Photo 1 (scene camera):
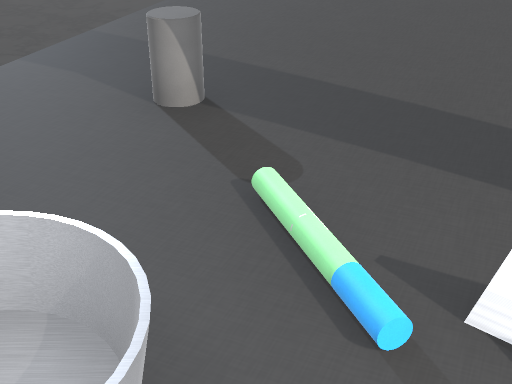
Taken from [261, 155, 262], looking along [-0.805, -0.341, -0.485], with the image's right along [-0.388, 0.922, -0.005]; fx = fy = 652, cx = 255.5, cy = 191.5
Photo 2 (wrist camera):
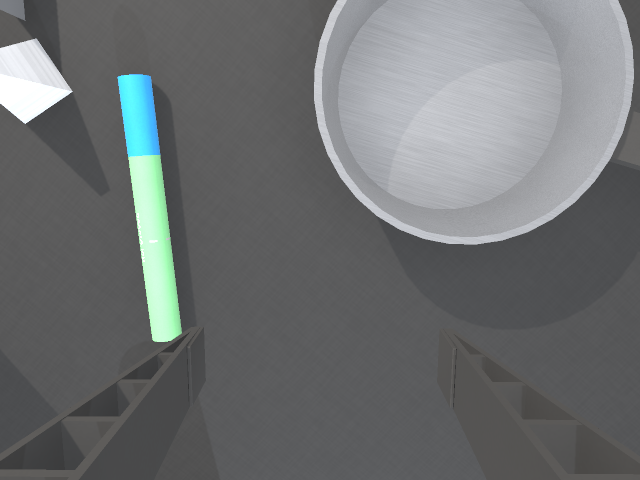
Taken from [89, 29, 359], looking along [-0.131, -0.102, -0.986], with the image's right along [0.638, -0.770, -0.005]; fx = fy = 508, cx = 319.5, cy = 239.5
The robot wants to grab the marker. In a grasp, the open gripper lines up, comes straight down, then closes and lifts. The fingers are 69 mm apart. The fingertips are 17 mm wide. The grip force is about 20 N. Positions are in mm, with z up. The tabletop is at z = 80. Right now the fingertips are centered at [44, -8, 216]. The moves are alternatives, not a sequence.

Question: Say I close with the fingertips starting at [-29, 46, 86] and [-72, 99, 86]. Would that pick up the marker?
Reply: No.

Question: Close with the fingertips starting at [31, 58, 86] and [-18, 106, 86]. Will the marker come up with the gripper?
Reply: Yes

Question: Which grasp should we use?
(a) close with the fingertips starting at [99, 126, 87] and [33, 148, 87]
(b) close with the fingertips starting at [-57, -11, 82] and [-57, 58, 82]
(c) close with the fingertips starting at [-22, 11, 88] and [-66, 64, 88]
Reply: (c)

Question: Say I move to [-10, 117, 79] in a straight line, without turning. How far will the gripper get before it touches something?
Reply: About 177 mm

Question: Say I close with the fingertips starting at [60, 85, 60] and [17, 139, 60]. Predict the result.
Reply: A finger hits the table on the way in.

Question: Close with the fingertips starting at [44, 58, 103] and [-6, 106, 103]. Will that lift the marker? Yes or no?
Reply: No
